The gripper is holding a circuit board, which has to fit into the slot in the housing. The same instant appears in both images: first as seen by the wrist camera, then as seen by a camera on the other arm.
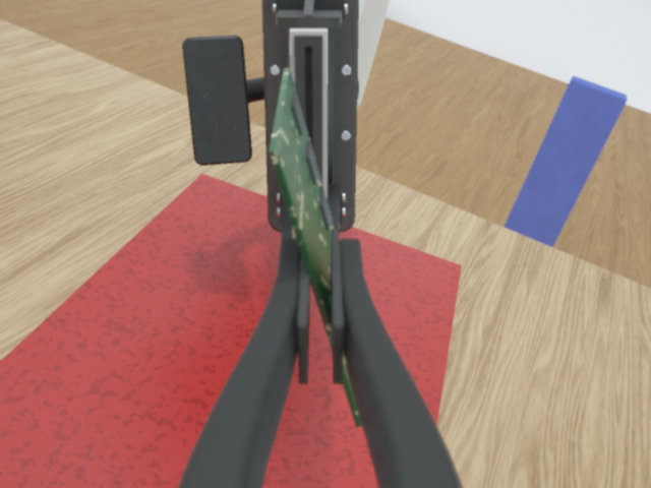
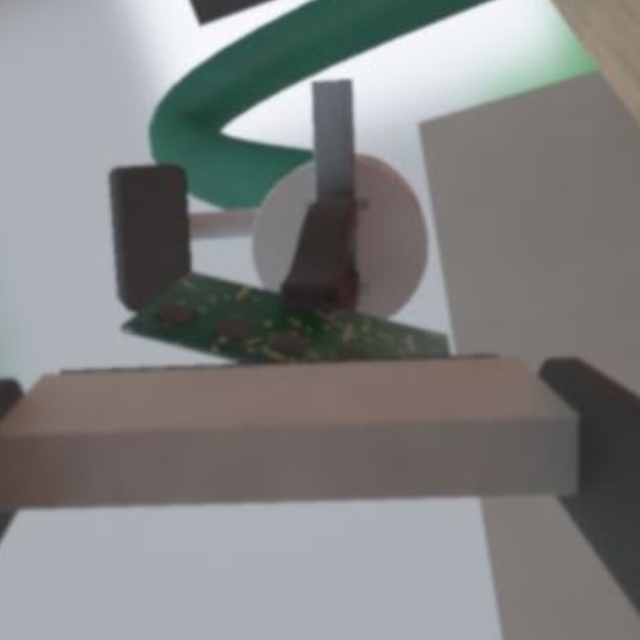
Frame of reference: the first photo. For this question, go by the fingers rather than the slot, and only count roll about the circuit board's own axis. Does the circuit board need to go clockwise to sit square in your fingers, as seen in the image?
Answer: Yes
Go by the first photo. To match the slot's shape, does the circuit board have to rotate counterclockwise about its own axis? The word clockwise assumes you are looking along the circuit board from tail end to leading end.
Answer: no
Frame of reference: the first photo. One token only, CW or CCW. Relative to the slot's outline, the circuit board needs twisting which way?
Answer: CW
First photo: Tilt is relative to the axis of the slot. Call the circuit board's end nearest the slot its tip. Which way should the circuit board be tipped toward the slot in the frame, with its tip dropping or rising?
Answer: dropping
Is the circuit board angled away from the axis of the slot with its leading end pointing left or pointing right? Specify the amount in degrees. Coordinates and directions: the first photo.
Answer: 0°
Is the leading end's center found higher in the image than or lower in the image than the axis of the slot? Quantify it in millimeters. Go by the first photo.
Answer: 1.8 mm lower
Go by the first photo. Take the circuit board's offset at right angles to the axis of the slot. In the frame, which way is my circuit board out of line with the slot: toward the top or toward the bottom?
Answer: bottom
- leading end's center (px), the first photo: [320, 188]
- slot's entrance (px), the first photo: [309, 167]
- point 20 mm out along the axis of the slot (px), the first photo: [308, 182]
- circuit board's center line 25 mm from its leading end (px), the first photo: [320, 226]
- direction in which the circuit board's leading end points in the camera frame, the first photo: [-0.01, -0.48, 0.88]
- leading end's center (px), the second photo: [284, 372]
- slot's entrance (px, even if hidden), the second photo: [276, 384]
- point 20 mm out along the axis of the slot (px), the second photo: [275, 354]
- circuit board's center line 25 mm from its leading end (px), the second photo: [299, 340]
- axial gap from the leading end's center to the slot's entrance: 19.4 mm
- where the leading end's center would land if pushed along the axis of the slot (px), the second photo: [287, 402]
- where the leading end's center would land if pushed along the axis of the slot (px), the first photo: [320, 172]
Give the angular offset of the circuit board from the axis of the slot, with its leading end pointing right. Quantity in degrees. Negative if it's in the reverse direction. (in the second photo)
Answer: -10
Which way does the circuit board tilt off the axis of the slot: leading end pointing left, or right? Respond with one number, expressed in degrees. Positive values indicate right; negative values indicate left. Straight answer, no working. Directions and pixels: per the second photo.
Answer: -10
